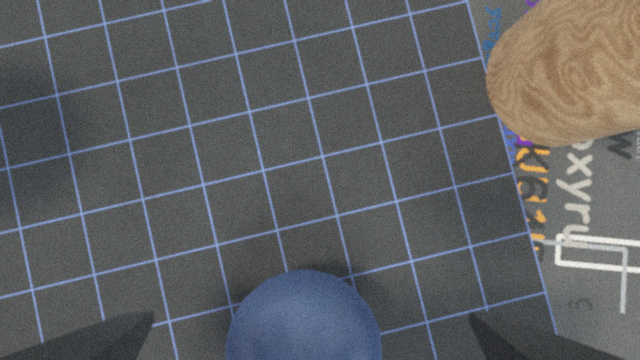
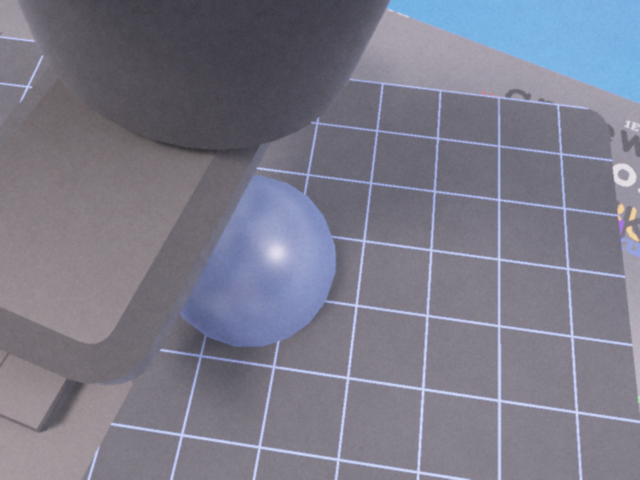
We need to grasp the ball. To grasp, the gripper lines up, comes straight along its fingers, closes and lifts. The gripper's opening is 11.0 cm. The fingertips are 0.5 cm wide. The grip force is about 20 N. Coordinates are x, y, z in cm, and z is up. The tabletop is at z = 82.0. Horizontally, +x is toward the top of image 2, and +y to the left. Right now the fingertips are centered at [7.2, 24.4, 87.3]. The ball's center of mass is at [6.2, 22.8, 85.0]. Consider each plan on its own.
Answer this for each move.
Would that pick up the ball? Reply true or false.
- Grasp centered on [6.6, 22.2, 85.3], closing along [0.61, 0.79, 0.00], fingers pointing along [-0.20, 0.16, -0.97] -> true
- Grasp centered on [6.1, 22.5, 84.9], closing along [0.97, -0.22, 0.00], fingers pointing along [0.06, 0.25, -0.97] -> true
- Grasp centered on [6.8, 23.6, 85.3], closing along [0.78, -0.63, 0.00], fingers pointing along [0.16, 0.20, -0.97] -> true
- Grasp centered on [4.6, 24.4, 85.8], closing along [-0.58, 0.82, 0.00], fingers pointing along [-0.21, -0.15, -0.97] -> true
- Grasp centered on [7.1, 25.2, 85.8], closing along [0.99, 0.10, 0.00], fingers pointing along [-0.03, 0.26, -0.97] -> false
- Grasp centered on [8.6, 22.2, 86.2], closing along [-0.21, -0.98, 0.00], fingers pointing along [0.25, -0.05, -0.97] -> false
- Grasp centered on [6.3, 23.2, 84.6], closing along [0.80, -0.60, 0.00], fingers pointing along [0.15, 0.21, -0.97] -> true
